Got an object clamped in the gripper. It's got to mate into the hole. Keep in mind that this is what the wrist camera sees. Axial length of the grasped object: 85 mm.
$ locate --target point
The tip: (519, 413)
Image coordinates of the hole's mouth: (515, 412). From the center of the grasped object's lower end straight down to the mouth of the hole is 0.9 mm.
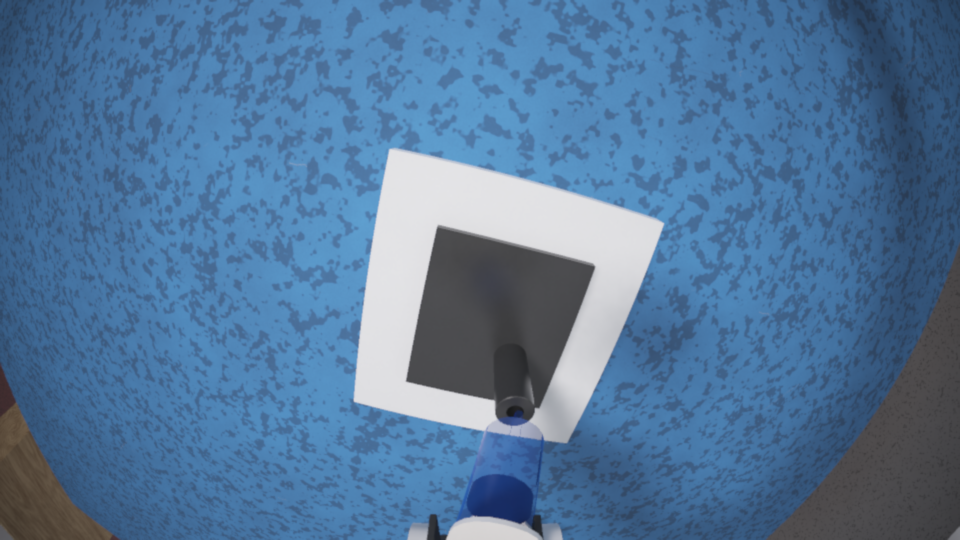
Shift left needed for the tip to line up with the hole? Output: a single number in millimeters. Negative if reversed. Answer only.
+1.6
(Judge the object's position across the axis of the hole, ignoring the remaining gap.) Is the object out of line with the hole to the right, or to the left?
right
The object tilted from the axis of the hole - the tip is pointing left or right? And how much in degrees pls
11 degrees right
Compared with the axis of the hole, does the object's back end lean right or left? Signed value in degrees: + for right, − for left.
-11
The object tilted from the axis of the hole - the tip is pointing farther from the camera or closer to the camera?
farther
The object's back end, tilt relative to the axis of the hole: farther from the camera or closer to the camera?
closer
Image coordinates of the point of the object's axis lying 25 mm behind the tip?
(510, 456)
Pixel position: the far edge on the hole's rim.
(515, 418)
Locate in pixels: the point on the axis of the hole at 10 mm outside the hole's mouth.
(516, 429)
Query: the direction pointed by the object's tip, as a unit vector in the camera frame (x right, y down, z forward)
[0.19, -0.33, 0.92]
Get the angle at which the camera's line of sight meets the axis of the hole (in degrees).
42
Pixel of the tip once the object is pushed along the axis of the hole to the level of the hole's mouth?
(519, 412)
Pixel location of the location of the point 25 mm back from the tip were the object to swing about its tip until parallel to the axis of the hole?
(523, 459)
